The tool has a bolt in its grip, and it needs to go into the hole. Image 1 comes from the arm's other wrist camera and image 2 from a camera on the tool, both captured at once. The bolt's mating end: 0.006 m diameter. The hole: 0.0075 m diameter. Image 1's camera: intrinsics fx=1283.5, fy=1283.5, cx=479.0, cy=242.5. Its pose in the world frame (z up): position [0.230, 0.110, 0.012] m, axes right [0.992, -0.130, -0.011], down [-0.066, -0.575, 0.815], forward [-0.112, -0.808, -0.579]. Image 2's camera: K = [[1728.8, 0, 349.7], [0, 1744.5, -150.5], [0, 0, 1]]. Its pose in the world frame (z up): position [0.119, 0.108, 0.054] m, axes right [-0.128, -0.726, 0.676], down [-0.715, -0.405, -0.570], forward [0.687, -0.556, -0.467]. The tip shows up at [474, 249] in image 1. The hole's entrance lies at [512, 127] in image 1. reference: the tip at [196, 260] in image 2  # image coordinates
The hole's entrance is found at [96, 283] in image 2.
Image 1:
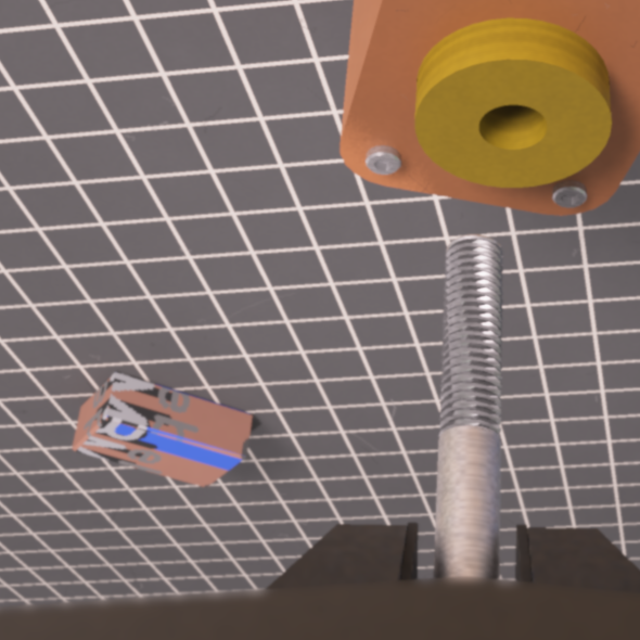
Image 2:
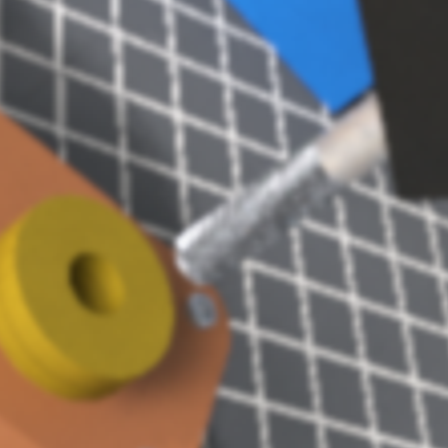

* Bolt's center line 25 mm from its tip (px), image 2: [361, 141]
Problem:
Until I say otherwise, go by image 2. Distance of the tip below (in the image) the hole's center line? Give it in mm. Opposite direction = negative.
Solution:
4.3
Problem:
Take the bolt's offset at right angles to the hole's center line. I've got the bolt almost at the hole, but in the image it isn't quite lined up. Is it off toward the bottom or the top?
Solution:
bottom
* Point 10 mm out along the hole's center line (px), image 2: [153, 240]
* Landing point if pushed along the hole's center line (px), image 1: [476, 140]
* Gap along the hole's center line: 14.6 mm
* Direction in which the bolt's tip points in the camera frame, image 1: [0.02, -0.82, 0.58]
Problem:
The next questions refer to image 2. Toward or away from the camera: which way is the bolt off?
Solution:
Toward the camera
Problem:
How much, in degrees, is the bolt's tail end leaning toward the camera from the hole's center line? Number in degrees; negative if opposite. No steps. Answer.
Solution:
0
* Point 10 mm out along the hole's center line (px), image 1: [513, 201]
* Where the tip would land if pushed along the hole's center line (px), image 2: [110, 323]
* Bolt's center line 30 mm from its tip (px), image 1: [467, 523]
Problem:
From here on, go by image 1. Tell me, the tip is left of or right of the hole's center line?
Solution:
Left
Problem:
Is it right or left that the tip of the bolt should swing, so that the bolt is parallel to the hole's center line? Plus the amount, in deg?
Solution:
0°
